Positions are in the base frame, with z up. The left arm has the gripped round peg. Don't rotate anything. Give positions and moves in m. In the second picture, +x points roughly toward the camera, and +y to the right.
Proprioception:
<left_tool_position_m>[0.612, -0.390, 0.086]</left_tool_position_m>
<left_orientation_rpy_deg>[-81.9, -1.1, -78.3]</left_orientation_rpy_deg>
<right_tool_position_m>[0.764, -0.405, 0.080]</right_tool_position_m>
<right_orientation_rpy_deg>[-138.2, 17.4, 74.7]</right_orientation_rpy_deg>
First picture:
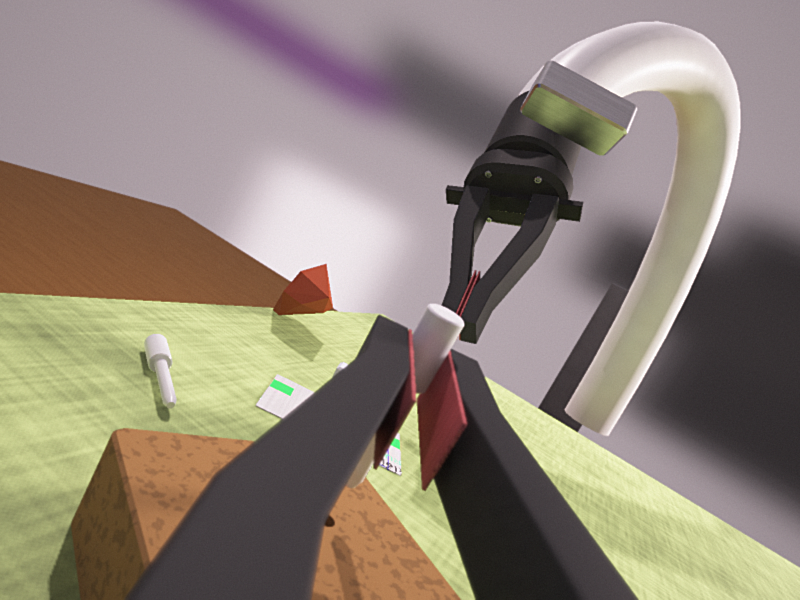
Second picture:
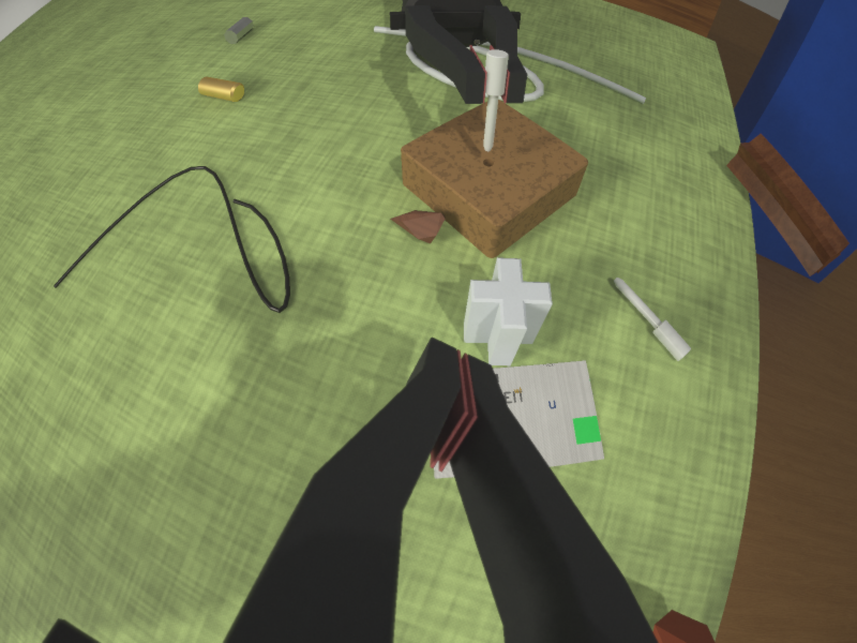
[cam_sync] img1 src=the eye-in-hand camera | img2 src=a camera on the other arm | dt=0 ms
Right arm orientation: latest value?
[-138.2, 17.4, 74.7]
